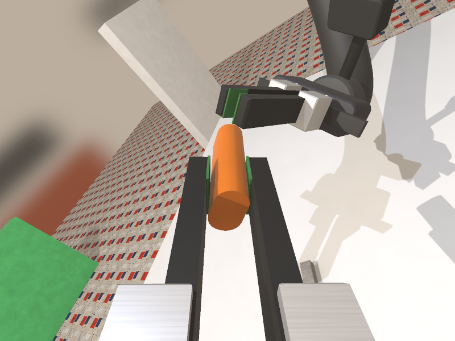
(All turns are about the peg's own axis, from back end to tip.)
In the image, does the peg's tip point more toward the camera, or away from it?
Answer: Away
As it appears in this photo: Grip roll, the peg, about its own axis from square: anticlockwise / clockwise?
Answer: Clockwise
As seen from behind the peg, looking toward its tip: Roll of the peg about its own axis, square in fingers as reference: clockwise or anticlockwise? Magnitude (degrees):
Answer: 15° clockwise
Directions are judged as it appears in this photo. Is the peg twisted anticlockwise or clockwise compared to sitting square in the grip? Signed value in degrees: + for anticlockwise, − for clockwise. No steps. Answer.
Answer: -15
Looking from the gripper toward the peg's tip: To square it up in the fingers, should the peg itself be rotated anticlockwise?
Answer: Yes
